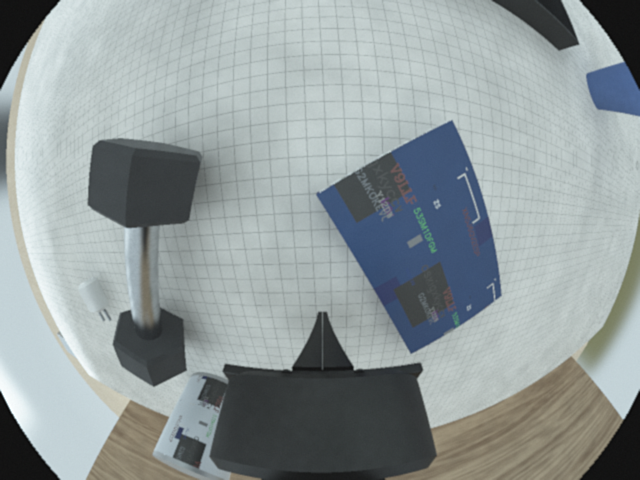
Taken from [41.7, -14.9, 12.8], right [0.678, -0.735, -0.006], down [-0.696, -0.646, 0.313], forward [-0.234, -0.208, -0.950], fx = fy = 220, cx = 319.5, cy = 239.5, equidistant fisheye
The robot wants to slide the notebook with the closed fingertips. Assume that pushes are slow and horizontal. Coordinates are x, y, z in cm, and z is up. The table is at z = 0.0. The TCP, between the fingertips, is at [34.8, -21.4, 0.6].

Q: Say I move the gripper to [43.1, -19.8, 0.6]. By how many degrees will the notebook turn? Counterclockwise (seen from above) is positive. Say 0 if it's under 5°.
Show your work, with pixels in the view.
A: The push goes from [322, 314] to [399, 210].
In the view, it goes mostly up.
The center of mass is at [434, 254].
The push's line passes left of the center of mass.
Pushing up, left of the center of mass, turns it clockwise.
Answer: -26
